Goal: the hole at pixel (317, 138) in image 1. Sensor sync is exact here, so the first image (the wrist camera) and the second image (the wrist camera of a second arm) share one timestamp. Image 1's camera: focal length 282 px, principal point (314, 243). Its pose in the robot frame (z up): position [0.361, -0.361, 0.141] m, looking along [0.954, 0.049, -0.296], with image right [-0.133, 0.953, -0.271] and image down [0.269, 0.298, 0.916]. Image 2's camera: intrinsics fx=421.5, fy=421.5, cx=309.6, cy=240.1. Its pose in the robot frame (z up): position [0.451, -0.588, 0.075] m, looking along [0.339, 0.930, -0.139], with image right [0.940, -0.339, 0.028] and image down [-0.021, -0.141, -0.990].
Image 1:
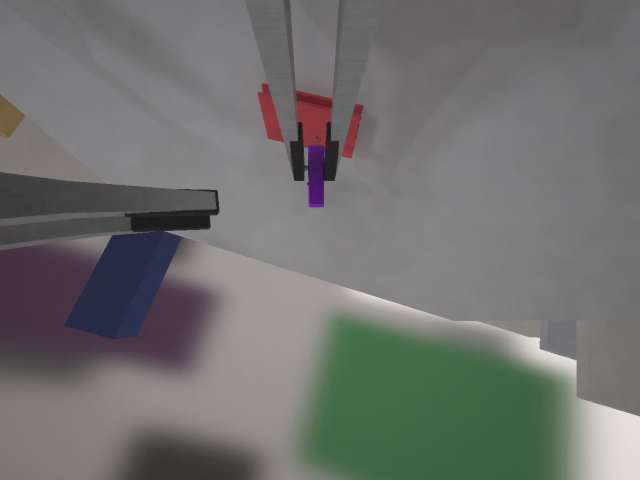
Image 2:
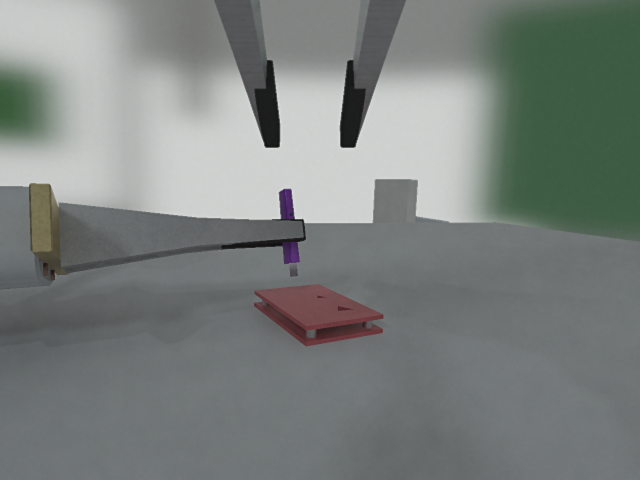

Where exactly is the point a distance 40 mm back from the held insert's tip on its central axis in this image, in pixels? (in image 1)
(316, 193)

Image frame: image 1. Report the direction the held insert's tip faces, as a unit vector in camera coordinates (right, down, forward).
[0.00, -0.95, 0.31]

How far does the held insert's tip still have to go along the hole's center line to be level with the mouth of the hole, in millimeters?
13 mm

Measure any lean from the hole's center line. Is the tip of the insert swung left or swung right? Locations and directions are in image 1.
It's swung left.

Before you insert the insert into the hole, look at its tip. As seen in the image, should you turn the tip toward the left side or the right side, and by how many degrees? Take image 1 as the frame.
The right side, 15 degrees

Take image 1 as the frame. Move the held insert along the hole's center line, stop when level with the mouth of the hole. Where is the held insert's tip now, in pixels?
(321, 123)

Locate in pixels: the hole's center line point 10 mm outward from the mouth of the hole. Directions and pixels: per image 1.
(313, 150)

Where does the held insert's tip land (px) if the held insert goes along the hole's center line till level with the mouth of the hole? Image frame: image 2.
(292, 298)

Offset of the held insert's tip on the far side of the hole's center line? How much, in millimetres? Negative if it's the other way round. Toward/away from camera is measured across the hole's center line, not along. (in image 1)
-17

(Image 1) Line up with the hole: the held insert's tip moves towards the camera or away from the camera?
Away

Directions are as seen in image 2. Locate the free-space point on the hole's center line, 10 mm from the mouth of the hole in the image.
(321, 279)

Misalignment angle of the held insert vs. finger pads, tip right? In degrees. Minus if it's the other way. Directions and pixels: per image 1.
0

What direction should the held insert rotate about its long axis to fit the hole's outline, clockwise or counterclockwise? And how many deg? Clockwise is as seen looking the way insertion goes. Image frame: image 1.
Can't tell exactly from this view: somewhere between 11° clockwise and 26° counterclockwise. I'd look again from closer, or from another side.

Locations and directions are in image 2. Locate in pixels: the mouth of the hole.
(320, 297)

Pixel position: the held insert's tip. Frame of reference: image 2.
(293, 276)

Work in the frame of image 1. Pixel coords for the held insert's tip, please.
(316, 138)

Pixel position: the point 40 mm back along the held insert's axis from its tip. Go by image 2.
(286, 205)
